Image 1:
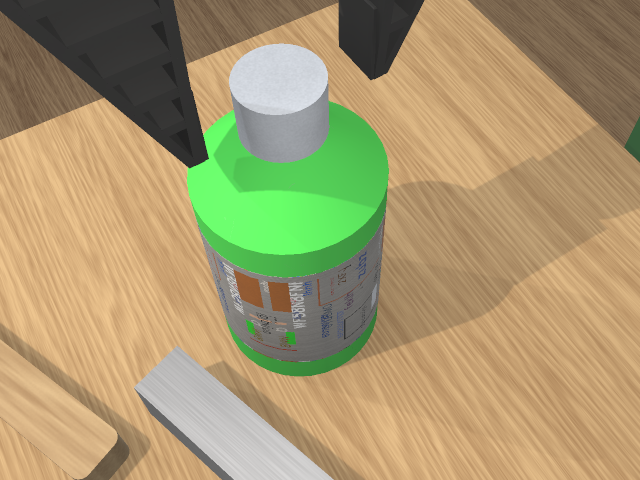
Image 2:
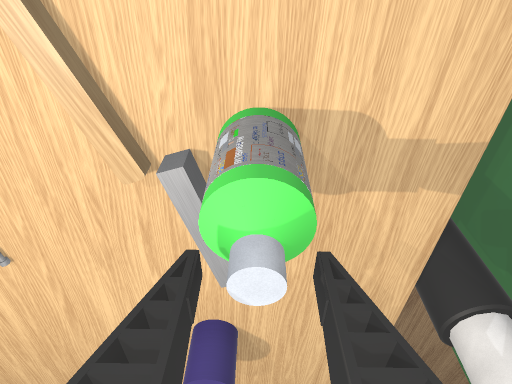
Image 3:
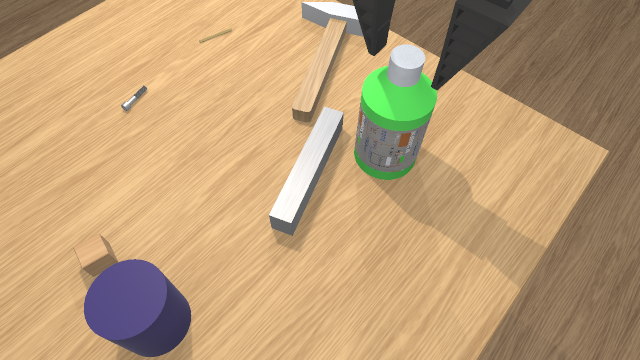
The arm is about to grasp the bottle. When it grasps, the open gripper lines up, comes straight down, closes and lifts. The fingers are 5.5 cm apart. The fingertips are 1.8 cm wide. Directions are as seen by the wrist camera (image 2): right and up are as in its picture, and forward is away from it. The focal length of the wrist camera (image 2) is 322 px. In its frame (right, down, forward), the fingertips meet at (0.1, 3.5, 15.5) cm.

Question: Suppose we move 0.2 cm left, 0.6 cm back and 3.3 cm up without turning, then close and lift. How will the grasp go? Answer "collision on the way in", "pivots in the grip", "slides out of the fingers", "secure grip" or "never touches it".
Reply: never touches it

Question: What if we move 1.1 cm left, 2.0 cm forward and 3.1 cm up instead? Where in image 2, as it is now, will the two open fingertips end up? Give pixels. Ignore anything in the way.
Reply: (187, 197) and (288, 198)

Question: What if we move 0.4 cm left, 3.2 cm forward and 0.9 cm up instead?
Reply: (204, 235) and (298, 237)
